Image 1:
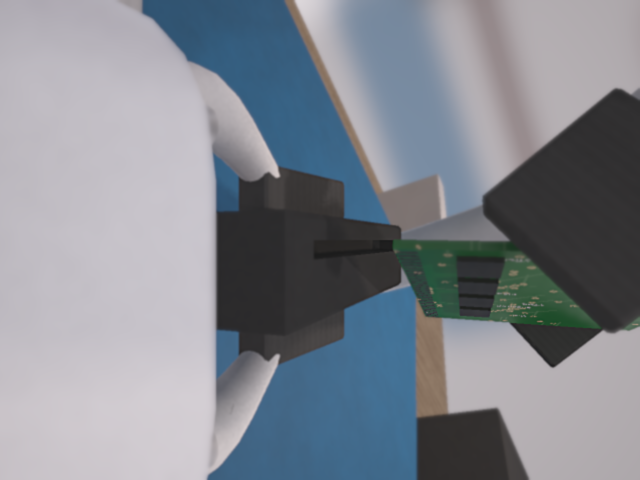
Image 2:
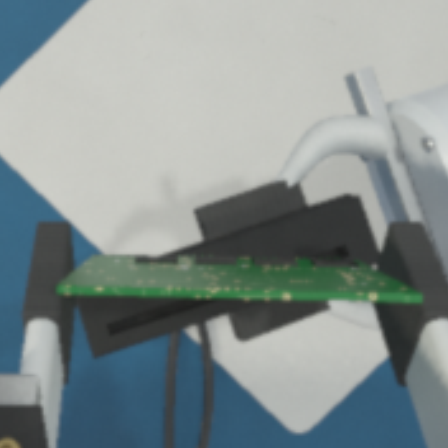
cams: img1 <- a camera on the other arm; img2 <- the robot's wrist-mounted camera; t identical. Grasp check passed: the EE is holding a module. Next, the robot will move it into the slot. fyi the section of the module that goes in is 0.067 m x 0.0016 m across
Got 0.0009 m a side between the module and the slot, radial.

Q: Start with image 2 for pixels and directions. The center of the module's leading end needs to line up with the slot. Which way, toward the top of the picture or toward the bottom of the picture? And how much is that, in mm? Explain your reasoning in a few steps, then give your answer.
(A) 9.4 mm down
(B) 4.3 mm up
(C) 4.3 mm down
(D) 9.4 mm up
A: Leading end at (223, 259), slot at (228, 290)
Gap along the axis ≈ 11.0 mm
Pushed straight in, it lands at (218, 255)
Its miss has a component of 35.1 px toward the top of the picture
Scale that way ≈ 3.73 px/mm
Offset = 35.1 / 3.73 = 9.4 mm
So: A

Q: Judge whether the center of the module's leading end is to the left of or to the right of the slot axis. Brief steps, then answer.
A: Leading end at (223, 259), slot at (228, 290)
Gap along the axis ≈ 11.0 mm
Pushed straight in, it lands at (218, 255)
Its miss has a component of 9.1 px left
Scale that way ≈ 3.67 px/mm
Offset = 9.1 / 3.67 = 2.5 mm
So: Left

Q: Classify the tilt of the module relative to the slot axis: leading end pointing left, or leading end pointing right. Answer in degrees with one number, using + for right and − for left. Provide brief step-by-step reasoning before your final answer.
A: Leading end at (223, 259)
50 mm back along its center line: (235, 291)
If it were straight, that would be at (252, 290)
The difference has a component of 17.1 px left
At about 5.33 px/mm, that's 17.1 / 5.33 = 3.2 mm
Its rear end leans asin(3.2 / 50) = 4° that way, so its leading end points right
So: 4

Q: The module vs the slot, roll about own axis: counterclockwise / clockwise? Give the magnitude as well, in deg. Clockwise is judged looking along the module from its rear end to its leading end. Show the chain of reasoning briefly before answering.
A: Across its leading end, its midline runs from (99, 257) to (350, 262)
Matched to the slot, that would run from (105, 297) to (343, 221)
So it's rolled about 19° clockwise
So: Clockwise, 19°
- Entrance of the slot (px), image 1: (368, 246)
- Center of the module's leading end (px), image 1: (413, 289)
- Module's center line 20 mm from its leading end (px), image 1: (507, 294)
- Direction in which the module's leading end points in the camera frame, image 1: [-0.95, -0.02, 0.31]
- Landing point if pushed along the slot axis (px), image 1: (367, 287)

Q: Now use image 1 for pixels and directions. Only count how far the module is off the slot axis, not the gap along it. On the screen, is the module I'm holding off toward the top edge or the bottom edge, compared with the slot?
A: bottom

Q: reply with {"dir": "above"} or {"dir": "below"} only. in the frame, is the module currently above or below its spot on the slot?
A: {"dir": "below"}

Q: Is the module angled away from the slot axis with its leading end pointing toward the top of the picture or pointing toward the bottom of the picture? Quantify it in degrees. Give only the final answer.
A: Up, 1°
